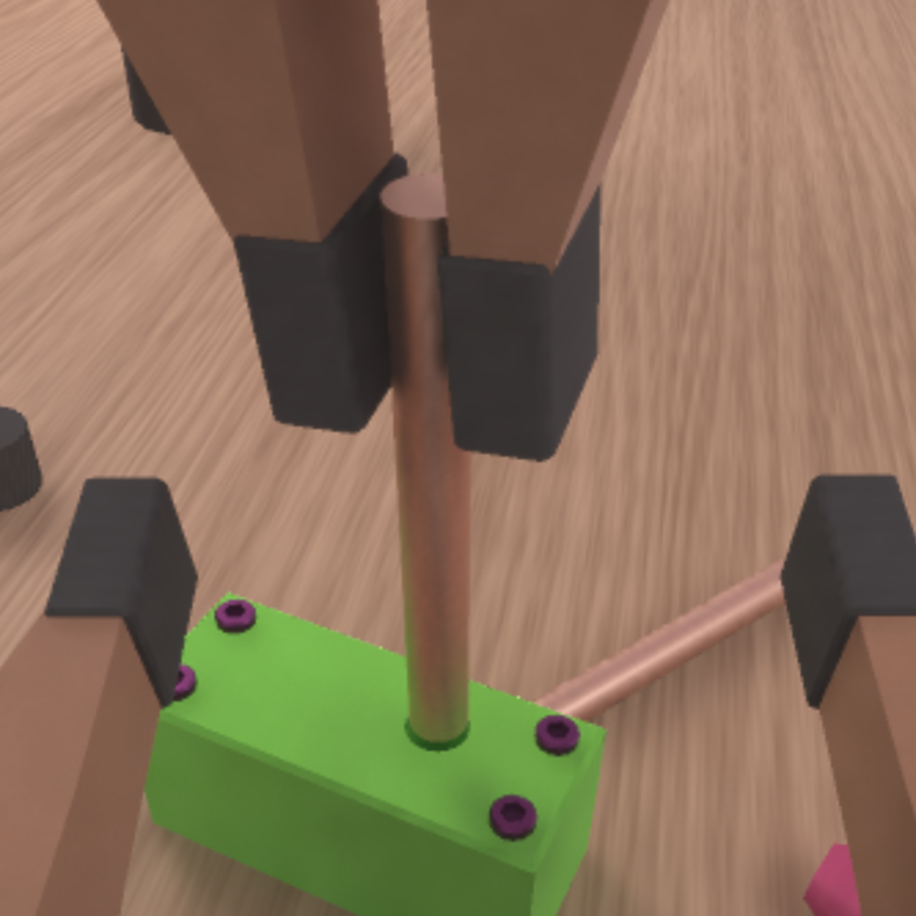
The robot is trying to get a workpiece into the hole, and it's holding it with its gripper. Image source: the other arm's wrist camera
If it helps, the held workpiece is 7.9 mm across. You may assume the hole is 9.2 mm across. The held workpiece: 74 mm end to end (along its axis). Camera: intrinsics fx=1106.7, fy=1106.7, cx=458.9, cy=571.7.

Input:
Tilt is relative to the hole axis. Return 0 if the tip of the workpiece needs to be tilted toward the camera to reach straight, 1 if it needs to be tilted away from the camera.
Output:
0
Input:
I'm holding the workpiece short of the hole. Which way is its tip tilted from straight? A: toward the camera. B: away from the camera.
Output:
B
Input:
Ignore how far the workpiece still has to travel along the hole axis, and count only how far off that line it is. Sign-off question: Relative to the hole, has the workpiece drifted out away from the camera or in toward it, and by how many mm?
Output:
In toward the camera, 4.0 mm
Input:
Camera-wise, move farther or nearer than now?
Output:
Farther
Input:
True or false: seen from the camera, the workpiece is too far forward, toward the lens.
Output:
True
